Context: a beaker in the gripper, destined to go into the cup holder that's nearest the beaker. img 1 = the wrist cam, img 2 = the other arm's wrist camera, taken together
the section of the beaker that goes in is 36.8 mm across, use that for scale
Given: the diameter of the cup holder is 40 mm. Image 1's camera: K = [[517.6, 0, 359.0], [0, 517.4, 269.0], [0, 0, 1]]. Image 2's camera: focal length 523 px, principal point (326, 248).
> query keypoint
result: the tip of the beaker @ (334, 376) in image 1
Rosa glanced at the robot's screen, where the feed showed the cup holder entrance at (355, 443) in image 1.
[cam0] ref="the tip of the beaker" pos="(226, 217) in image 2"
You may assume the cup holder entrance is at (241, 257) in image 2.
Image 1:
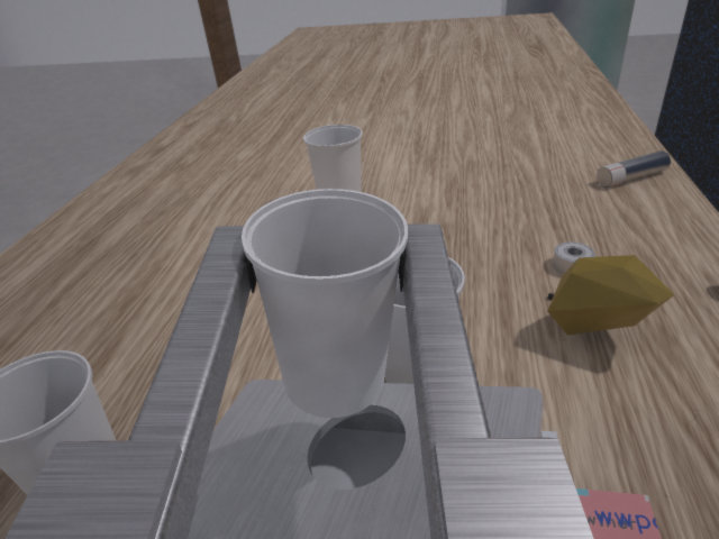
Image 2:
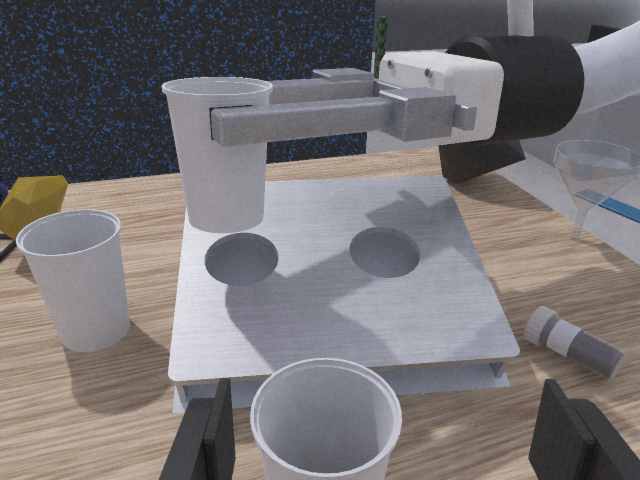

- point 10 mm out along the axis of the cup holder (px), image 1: (347, 426)
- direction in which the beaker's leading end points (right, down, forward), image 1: [0.01, 0.80, 0.60]
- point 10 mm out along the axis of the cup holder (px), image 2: (240, 244)
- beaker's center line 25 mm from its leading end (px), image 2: (223, 170)
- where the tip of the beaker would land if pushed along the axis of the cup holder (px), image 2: (231, 259)
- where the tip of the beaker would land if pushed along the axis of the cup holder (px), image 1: (359, 432)
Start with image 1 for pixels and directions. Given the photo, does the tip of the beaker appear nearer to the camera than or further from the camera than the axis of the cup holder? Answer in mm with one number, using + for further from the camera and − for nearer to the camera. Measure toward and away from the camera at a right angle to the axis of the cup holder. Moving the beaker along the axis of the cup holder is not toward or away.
4.7
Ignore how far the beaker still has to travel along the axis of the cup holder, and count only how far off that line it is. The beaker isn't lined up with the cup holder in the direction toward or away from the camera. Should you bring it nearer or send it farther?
Nearer
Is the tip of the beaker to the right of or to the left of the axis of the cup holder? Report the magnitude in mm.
right, 3.2 mm
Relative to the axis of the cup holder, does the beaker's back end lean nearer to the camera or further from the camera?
nearer
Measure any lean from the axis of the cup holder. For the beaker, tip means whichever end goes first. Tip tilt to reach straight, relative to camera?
13.2° toward the camera.
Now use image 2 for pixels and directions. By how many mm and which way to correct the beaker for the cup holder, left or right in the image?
5.7 mm right
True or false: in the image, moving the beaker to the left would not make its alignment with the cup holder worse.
False
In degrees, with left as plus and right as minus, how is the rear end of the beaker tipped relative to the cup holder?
-2.3°
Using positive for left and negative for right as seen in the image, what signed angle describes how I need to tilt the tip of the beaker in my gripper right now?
-2.3°
